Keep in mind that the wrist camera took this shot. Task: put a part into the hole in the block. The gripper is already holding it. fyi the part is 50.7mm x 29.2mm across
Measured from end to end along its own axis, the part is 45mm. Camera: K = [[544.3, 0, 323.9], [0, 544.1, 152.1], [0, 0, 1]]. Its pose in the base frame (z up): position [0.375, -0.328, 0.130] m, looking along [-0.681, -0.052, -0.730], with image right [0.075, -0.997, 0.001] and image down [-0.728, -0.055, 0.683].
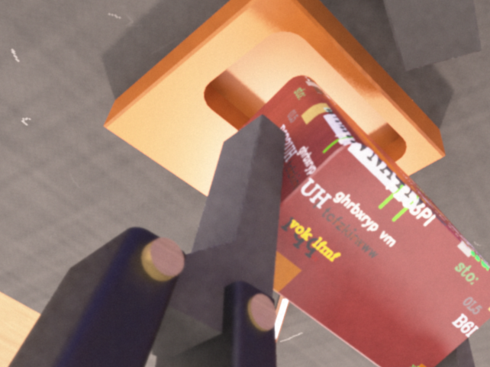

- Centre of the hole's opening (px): (309, 124)
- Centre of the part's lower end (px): (327, 175)
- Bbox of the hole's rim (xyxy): [193, 21, 415, 200]
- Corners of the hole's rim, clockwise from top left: (193, 95), (286, 21), (415, 150), (326, 200)
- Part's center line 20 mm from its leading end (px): (348, 212)
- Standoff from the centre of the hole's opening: 20 mm
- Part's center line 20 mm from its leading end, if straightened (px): (328, 237)
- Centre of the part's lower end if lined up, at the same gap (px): (307, 173)
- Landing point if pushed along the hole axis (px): (327, 125)
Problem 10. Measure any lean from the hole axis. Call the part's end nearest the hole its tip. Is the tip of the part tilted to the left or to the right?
The tip is tilted to the left.
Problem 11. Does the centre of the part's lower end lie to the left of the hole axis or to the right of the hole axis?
Right
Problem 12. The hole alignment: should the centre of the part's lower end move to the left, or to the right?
Left
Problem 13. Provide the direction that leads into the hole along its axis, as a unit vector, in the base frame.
[0.00, 0.00, -1.00]
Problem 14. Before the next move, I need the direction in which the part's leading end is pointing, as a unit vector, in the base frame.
[-0.36, 0.20, -0.91]
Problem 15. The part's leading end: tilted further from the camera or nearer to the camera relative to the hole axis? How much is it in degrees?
21° further
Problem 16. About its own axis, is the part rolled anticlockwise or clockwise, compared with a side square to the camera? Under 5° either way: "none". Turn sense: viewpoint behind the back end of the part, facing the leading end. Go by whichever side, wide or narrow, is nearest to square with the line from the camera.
Anticlockwise
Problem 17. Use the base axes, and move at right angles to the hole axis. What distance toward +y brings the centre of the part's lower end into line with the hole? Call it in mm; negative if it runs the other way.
5
